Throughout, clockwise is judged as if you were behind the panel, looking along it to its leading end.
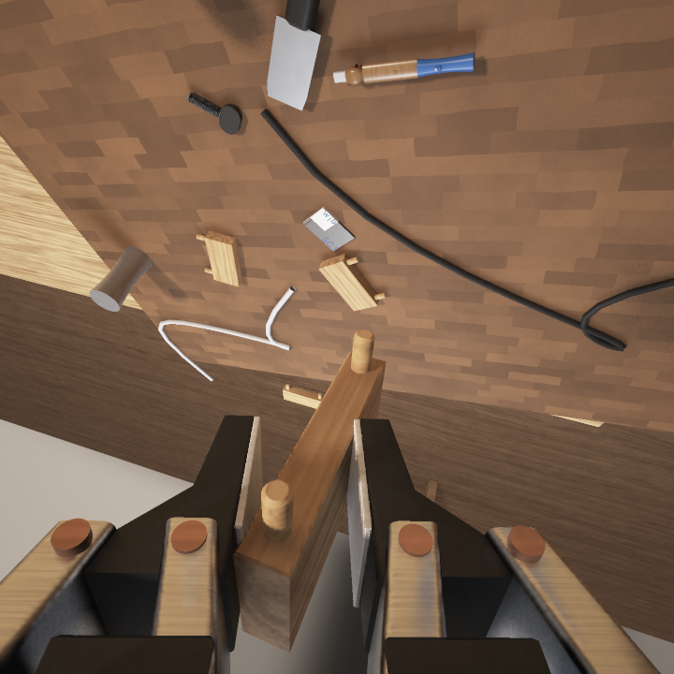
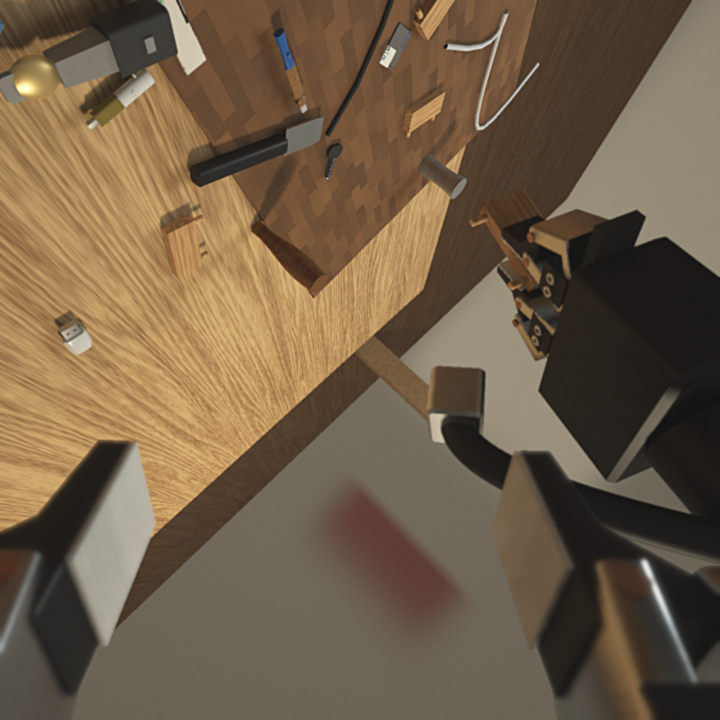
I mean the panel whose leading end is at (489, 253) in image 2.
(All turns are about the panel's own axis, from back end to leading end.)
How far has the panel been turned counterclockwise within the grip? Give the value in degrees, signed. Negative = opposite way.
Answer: 21
